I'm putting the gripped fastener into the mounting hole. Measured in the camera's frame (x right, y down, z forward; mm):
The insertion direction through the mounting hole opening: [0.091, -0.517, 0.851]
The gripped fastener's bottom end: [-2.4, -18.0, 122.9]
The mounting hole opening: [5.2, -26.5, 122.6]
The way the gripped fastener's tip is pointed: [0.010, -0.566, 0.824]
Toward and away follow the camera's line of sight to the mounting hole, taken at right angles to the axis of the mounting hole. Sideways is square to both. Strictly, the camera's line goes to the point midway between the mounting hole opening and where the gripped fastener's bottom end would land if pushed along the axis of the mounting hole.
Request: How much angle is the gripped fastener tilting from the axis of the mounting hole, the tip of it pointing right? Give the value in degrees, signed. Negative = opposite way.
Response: -5.2
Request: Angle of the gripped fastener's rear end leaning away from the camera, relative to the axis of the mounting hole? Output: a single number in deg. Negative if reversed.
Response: 2.2
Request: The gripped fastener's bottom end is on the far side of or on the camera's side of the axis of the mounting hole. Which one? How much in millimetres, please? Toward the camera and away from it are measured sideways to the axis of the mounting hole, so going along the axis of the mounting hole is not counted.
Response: Far side, 9 mm
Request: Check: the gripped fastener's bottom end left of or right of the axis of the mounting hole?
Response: Left
